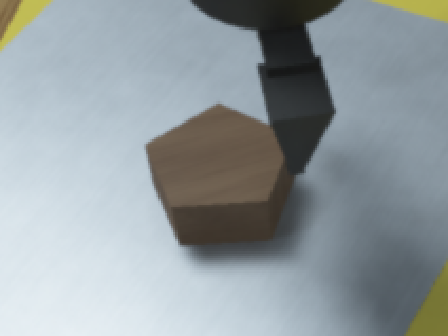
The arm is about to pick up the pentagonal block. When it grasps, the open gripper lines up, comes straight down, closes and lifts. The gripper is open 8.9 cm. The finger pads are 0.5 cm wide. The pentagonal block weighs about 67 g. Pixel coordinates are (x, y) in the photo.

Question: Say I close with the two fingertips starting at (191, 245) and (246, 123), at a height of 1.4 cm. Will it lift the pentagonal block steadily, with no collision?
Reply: Yes
